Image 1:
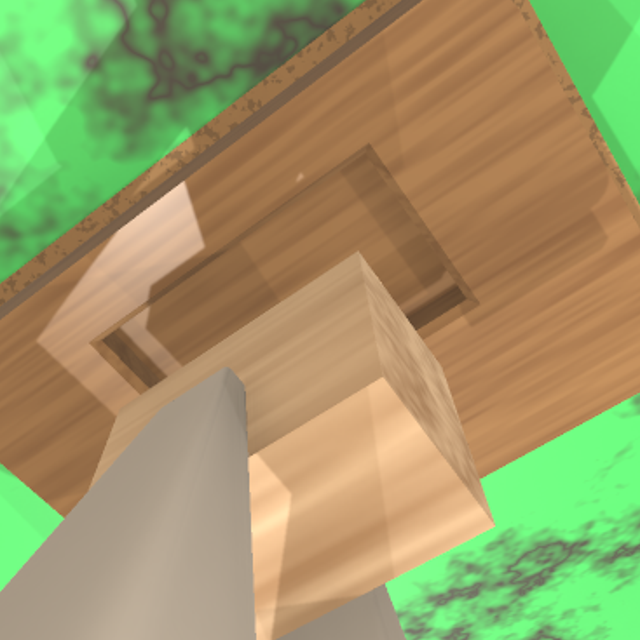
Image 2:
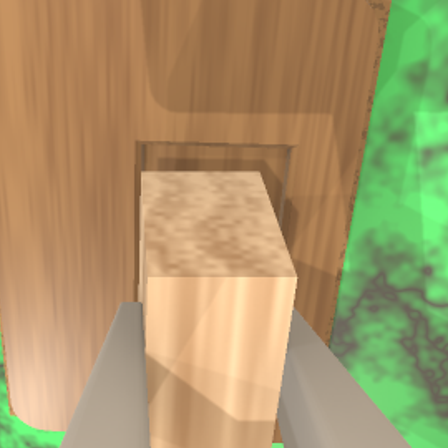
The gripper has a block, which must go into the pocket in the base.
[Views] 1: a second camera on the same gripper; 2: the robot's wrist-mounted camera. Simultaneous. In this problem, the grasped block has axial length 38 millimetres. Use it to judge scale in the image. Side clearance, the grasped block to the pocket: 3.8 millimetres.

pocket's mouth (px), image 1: (282, 323)
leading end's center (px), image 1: (277, 388)
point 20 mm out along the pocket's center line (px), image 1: (287, 390)
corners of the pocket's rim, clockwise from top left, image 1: (100, 344), (366, 155), (469, 303), (214, 460)
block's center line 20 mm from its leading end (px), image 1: (273, 460)
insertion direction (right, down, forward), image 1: [-0.01, -0.51, 0.86]
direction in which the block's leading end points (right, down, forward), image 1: [0.04, -0.45, 0.89]
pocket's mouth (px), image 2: (208, 261)
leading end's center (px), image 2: (193, 272)
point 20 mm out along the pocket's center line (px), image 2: (209, 311)
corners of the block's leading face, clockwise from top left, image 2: (141, 172), (259, 172), (239, 358), (137, 358)
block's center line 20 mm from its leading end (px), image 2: (202, 328)
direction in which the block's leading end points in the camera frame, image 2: [0.00, -0.57, 0.82]
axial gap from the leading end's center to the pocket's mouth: 12 mm
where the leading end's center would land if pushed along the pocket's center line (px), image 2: (194, 244)
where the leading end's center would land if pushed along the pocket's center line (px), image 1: (275, 350)
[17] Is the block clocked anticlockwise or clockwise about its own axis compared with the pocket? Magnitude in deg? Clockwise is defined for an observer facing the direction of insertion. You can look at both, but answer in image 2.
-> 0 deg
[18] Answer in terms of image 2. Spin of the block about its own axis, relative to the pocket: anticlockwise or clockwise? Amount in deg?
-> 0 deg
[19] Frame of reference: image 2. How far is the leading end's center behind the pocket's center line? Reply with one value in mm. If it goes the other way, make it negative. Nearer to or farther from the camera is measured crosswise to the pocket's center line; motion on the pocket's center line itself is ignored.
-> -4
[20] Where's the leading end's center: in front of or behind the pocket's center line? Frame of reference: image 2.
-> in front
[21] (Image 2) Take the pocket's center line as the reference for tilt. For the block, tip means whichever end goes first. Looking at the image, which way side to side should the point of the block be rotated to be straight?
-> Right
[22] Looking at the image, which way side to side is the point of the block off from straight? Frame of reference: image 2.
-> Left
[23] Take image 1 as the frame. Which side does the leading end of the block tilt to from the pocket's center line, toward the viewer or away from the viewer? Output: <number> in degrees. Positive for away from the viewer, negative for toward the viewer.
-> +4
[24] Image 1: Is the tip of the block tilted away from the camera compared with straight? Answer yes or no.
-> yes
